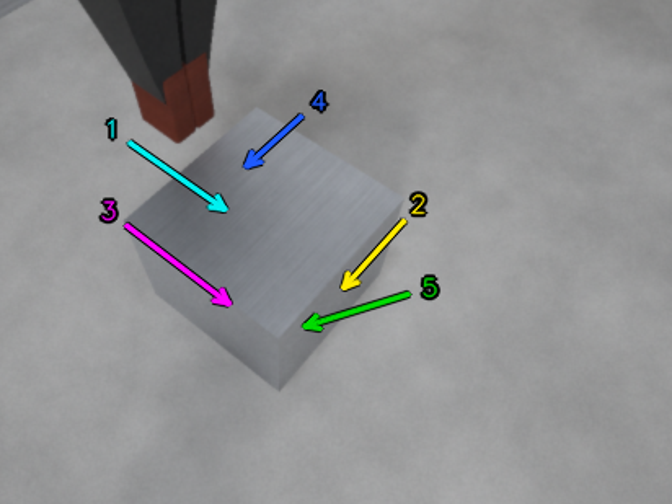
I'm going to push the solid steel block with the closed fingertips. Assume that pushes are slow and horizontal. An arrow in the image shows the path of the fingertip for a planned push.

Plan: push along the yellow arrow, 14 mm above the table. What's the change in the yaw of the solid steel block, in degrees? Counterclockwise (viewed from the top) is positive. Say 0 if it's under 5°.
-29
